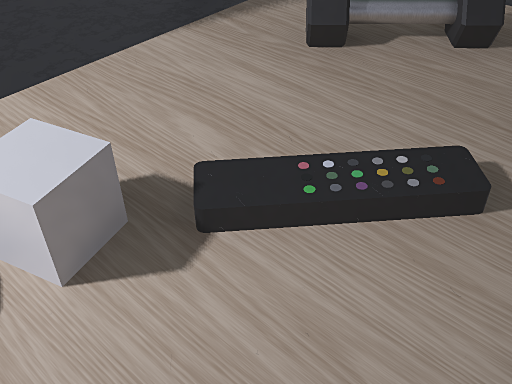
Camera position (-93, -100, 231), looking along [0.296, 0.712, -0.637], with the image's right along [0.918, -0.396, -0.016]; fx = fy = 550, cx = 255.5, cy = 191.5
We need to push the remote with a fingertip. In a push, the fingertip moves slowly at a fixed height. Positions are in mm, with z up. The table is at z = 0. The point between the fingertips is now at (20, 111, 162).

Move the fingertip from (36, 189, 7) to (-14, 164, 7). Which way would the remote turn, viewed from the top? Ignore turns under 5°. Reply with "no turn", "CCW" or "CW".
CCW
